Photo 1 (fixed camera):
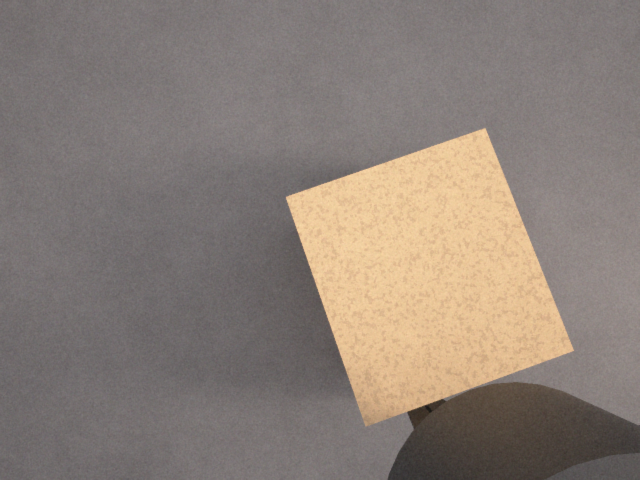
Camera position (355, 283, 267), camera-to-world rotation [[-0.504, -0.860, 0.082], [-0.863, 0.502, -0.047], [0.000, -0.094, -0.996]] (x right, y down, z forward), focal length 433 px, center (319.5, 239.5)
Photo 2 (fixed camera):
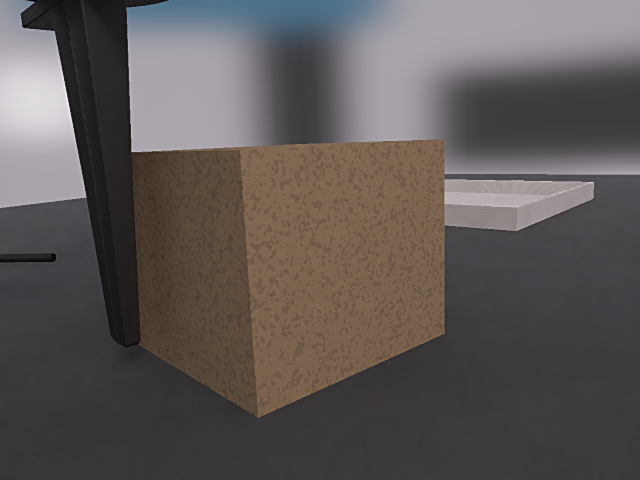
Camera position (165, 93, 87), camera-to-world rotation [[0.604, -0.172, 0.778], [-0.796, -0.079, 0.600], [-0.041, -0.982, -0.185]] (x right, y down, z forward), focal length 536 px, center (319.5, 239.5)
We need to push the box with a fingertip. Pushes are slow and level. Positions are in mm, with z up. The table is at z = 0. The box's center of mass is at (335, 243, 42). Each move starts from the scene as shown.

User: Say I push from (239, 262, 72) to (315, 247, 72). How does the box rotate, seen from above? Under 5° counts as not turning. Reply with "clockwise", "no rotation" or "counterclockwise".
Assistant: no rotation

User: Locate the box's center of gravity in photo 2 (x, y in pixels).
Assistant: (285, 246)

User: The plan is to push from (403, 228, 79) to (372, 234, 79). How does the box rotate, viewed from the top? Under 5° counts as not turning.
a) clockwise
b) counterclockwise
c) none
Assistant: c

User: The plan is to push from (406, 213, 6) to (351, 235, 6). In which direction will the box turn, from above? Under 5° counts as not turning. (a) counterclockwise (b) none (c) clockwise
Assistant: b

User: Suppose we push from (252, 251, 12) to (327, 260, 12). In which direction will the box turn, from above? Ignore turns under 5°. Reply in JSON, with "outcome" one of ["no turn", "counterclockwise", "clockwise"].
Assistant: {"outcome": "clockwise"}

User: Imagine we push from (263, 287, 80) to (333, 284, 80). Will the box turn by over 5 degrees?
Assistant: Yes.

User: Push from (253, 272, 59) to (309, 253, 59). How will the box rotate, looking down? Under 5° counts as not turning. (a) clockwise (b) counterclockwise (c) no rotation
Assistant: c

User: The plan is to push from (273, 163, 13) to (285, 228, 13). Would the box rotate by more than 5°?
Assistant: Yes.

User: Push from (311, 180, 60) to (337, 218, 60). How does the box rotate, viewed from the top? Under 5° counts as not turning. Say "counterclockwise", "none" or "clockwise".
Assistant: counterclockwise
